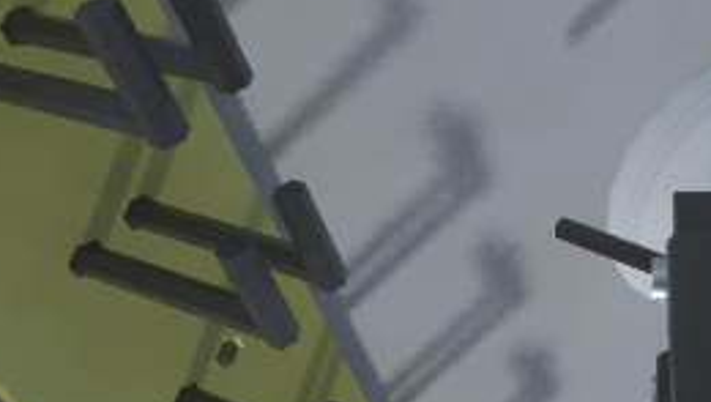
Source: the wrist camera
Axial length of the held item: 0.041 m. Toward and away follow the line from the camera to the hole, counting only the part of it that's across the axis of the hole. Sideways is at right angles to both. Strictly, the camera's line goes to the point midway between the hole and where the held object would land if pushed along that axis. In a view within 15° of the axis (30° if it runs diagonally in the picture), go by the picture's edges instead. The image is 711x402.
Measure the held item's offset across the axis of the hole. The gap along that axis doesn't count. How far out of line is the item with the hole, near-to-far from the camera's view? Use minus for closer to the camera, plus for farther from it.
+16.6 mm
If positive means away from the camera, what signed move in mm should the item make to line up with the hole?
-16.6 mm
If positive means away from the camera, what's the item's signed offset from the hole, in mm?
+16.6 mm
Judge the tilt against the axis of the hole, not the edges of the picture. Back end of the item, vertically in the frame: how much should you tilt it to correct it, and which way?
6°, up
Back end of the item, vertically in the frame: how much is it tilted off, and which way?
6°, down
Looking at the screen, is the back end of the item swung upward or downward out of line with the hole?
downward
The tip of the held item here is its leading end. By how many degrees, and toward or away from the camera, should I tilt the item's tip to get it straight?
3 degrees, toward the camera.
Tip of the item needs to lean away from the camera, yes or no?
No
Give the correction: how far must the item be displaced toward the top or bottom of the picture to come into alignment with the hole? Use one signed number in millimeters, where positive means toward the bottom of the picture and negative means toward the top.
+33.7 mm
